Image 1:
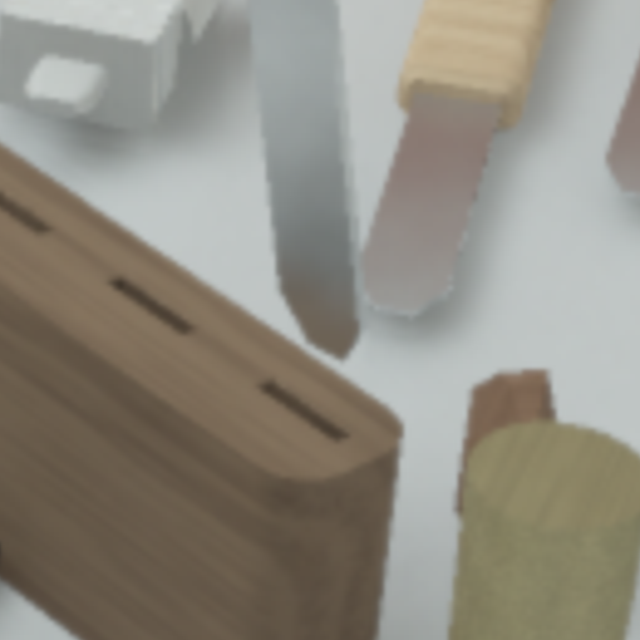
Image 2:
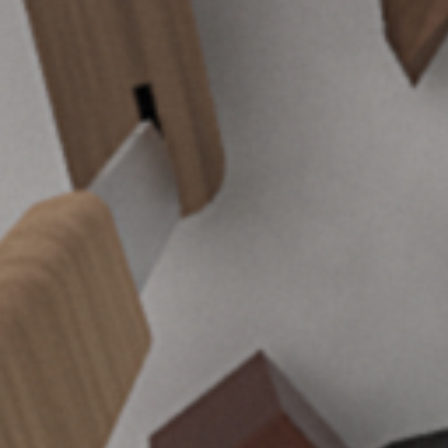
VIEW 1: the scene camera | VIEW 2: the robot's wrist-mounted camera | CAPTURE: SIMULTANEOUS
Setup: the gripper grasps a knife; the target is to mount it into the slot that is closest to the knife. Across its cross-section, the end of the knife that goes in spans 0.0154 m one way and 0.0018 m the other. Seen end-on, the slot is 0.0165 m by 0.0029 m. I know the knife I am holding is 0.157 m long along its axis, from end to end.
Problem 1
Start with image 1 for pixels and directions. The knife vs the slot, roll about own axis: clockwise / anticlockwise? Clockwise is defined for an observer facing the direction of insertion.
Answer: Anticlockwise
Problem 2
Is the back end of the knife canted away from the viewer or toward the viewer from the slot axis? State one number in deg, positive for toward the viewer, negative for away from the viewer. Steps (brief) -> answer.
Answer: If it were straight, the knife would be seen about 56° from end-on
It's seen about 51° from end-on
Its back end leans 56 - 51 = 5° toward the viewer, so its tip points away from the viewer
Final answer: 5
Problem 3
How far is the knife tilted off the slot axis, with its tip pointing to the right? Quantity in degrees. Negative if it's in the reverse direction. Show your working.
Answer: Tip at [327, 351]
50 mm back along its center line: [299, 67]
If it were straight, that would be at [361, 49]
The difference has a component of 59.6 px to the left
At about 7.47 px/mm, that's 59.6 / 7.47 = 8.0 mm
Its back end leans asin(8.0 / 50) = 9° that way, so its tip points to the right
Final answer: 9
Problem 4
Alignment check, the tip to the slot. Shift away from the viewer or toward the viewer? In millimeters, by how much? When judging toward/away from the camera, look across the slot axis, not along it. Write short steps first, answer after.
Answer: Tip at [327, 351], slot at [304, 409]
Gap along the axis ≈ 10.9 mm
Pushed straight in, it lands at [320, 414]
Its miss has a component of 3.0 px toward the viewer
Scale that way ≈ 3.97 px/mm
Offset = 3.0 / 3.97 = 0.8 mm
Final answer: Away, 0.8 mm
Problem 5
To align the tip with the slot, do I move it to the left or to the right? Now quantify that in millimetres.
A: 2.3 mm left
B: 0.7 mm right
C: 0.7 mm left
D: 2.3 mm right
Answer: A
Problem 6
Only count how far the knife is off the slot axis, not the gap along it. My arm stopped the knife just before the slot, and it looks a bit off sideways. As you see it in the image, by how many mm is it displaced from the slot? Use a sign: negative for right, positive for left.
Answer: -2.3 mm
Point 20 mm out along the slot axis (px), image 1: [316, 293]
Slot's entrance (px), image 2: [153, 135]
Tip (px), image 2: [167, 160]
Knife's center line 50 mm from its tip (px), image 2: [114, 240]
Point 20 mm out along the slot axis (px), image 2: [160, 160]
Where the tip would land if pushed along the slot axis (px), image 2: [163, 146]
